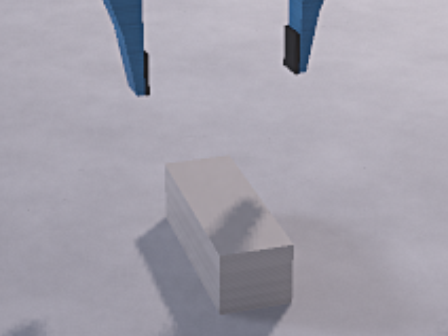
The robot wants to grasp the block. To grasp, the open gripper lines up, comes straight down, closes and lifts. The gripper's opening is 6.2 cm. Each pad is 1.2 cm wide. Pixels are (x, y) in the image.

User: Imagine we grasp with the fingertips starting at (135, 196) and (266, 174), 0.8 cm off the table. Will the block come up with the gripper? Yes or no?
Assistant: No
